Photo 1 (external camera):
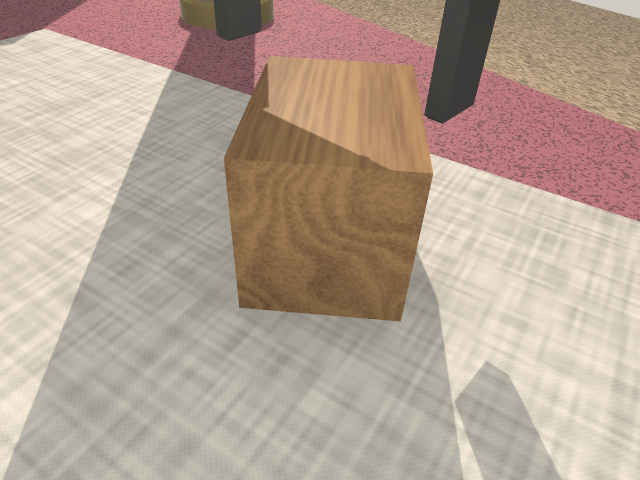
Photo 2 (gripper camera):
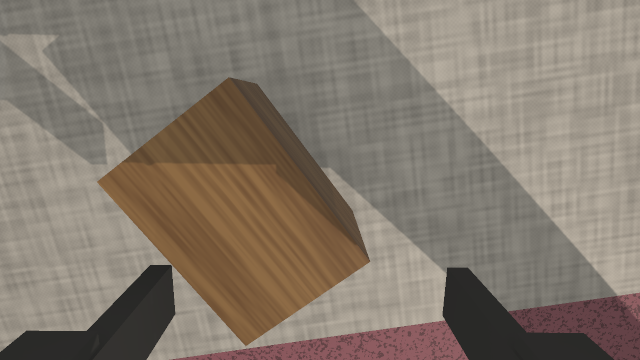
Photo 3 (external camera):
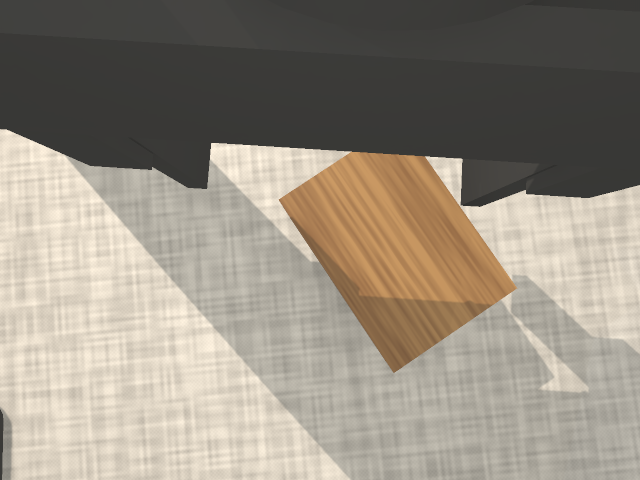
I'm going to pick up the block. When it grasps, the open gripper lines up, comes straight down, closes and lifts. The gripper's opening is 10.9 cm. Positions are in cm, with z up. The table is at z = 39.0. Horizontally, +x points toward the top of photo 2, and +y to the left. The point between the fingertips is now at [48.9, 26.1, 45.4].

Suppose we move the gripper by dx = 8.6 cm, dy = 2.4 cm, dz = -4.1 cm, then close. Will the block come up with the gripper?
No

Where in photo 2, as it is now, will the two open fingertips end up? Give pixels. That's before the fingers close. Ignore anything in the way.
[137, 72] and [374, 77]

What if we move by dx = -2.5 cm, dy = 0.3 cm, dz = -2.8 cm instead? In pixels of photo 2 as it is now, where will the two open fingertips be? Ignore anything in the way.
[194, 306] and [415, 307]

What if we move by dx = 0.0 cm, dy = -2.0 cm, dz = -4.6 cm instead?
[244, 243] and [450, 245]

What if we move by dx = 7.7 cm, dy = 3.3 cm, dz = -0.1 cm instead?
[62, 91] and [367, 97]

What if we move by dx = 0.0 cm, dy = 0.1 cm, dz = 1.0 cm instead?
[163, 302] and [451, 303]

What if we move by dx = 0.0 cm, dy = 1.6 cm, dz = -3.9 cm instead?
[170, 249] and [385, 251]

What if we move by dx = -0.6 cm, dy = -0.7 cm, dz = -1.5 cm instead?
[203, 283] and [446, 285]

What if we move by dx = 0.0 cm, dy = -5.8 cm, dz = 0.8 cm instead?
[318, 297] and [597, 299]
